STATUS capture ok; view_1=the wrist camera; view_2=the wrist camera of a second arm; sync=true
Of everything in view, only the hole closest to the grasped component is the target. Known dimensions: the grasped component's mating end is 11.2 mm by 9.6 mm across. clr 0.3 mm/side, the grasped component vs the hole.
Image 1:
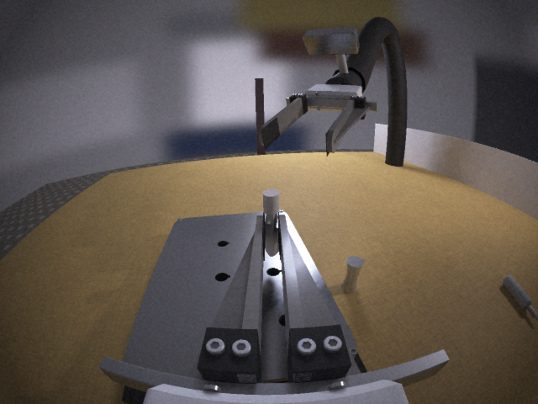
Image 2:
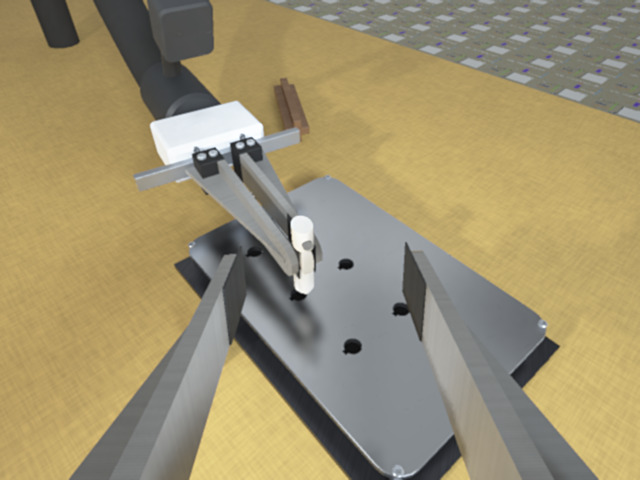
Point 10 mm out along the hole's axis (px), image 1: (273, 261)
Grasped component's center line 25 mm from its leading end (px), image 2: (304, 260)
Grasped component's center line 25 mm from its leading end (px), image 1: (271, 226)
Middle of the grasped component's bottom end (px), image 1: (271, 255)
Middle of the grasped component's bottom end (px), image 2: (306, 291)
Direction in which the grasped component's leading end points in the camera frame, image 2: [0.02, 0.74, 0.67]
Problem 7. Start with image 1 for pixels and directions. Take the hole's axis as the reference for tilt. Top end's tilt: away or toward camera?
toward
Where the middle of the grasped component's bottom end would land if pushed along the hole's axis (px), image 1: (271, 265)
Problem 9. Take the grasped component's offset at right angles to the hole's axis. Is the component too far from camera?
Yes
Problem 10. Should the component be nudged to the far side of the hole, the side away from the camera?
No
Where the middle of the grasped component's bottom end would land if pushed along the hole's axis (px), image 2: (306, 302)
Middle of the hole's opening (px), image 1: (273, 271)
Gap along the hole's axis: 10 mm
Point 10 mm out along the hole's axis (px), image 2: (298, 283)
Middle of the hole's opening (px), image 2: (298, 294)
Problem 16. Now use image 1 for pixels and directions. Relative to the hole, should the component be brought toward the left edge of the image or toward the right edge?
It should be brought toward the right edge.
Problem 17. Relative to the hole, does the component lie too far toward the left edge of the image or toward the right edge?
It lies too far toward the left edge.
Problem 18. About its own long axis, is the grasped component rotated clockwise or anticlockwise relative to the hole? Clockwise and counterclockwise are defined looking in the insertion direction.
Clockwise
